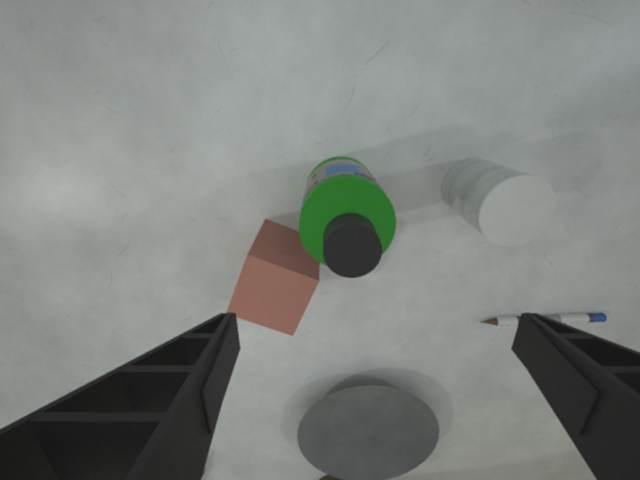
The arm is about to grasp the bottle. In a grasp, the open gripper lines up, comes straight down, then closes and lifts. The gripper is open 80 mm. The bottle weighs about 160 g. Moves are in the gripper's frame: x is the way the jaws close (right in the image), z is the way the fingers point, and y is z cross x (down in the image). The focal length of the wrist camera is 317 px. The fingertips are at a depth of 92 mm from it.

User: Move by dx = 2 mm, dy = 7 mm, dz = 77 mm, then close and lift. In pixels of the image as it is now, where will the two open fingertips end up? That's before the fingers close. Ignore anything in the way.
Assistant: [280, 244] and [434, 244]

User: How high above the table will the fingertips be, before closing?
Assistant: 97 mm

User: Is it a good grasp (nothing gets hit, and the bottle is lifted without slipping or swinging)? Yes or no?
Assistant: Yes

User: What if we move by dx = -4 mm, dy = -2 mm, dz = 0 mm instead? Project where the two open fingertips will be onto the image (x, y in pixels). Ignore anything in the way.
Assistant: [224, 325] and [505, 325]

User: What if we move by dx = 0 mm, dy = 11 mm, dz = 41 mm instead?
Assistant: [264, 288] and [454, 288]
